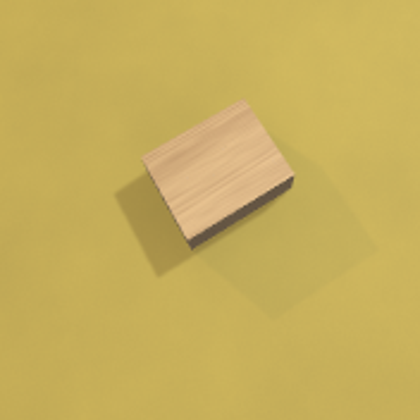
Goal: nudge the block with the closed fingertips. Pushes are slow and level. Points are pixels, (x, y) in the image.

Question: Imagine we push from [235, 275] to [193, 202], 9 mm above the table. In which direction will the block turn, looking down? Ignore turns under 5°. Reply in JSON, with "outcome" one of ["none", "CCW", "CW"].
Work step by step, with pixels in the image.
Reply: In the image, it goes mostly up.
The center of mass is at [218, 172].
The push's line passes left of the center of mass.
Pushing up, left of the center of mass, turns it clockwise.
Answer: {"outcome": "CW"}
